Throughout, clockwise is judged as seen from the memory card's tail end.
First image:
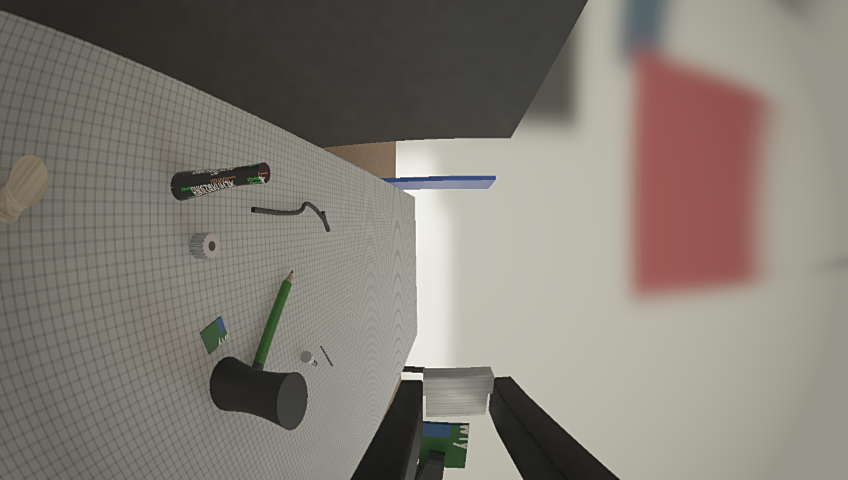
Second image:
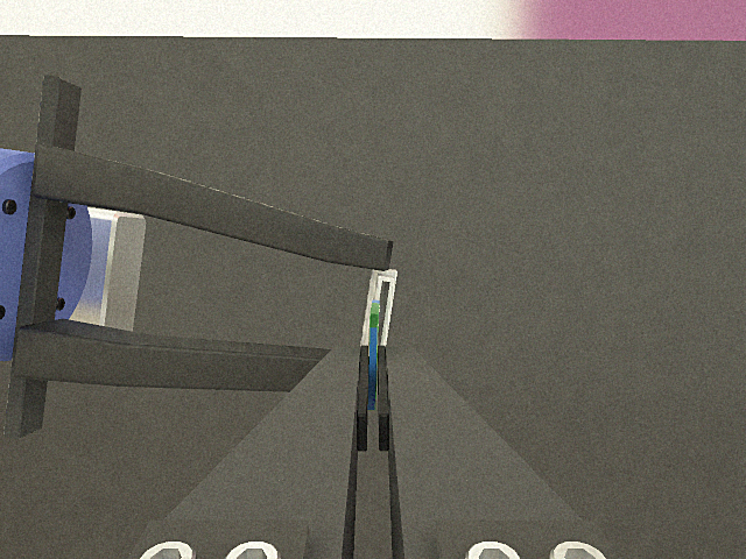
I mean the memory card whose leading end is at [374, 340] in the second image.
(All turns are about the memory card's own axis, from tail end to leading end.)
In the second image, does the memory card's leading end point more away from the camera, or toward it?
away
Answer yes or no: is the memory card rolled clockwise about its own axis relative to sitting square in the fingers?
yes
